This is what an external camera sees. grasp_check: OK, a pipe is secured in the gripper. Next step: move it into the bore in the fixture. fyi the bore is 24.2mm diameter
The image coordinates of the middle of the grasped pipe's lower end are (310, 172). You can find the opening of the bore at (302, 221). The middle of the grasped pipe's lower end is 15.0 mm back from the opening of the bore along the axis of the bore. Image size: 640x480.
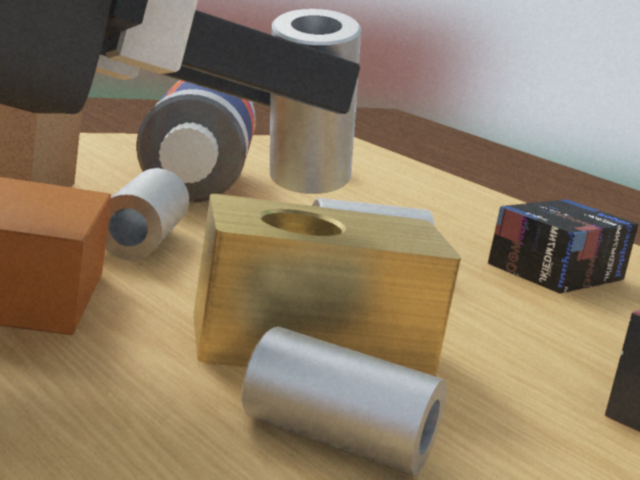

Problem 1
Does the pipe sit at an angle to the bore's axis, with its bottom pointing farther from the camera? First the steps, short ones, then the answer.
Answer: If it were straight, the pipe would be seen about 77° from end-on
It's seen about 60° from end-on
Its back end leans 77 - 60 = 17° closer to the camera, so its bottom points farther from the camera
Answer: Yes

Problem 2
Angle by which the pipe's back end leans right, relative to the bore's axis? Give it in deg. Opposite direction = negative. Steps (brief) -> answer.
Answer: Bottom at (310, 172)
30 mm back along its center line: (314, 78)
If it were straight, that would be at (327, 70)
The difference has a component of 11.5 px left
At about 3.58 px/mm, that's 11.5 / 3.58 = 3.2 mm
Its back end leans asin(3.2 / 30) = 6° that way, so its bottom points right
Answer: -6
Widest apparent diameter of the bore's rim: 82 px
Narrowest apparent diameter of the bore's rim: 22 px
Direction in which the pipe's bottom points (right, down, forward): [-0.05, 0.83, 0.55]
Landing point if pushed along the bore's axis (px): (302, 221)
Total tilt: 19°
